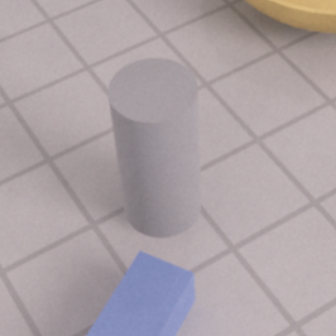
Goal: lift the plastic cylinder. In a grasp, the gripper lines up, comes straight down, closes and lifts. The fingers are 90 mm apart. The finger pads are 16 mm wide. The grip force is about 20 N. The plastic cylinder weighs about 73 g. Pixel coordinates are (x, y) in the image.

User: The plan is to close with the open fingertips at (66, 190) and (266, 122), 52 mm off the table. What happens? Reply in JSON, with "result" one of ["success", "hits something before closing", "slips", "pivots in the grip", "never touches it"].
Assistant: {"result": "success"}
